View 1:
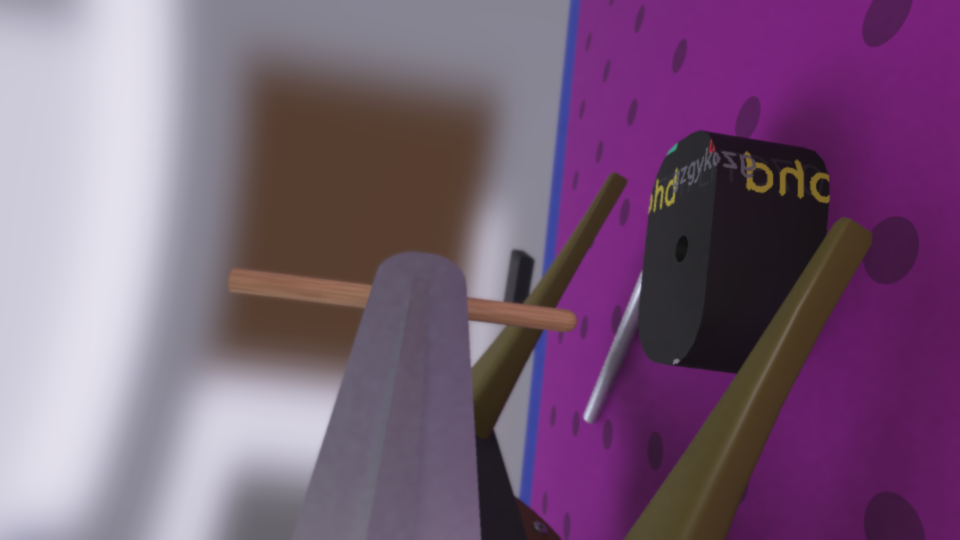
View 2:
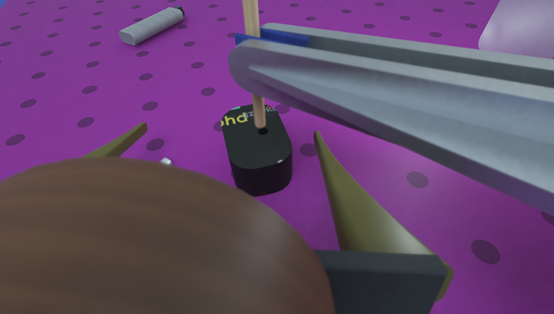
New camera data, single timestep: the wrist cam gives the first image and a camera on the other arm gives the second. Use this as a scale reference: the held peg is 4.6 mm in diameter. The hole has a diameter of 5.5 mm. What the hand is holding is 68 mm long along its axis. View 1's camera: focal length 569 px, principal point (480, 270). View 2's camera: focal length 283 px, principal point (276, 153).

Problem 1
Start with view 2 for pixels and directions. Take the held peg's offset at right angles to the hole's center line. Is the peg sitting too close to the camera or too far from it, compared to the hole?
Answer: Too close
